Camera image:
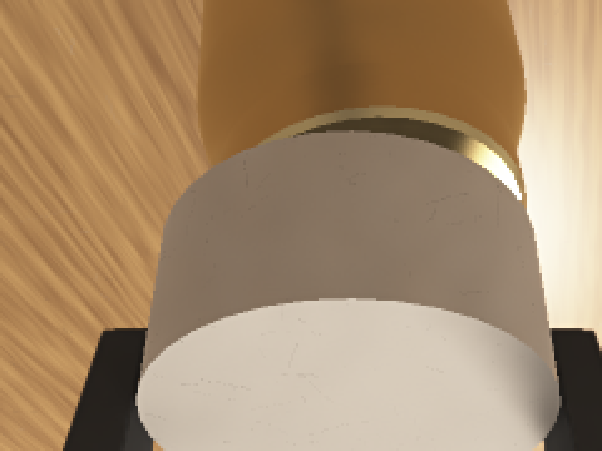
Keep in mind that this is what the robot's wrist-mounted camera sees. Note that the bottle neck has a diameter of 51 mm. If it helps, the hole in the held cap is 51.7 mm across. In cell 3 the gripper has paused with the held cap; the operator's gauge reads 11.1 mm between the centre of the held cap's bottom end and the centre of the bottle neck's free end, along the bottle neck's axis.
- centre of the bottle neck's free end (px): (371, 231)
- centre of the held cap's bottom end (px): (348, 268)
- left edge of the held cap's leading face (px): (166, 274)
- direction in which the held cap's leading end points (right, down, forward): [0.00, -0.83, 0.55]
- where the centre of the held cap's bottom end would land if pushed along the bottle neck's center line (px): (345, 213)

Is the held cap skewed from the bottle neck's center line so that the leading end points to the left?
no

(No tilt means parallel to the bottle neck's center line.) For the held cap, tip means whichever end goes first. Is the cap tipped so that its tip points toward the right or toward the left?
Its tip points toward the right.

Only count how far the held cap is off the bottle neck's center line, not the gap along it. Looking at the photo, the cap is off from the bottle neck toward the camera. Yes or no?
Yes

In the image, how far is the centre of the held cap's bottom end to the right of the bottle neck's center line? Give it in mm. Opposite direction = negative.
-4.0

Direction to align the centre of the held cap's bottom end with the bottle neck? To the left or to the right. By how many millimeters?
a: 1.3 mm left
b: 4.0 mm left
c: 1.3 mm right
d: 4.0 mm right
d
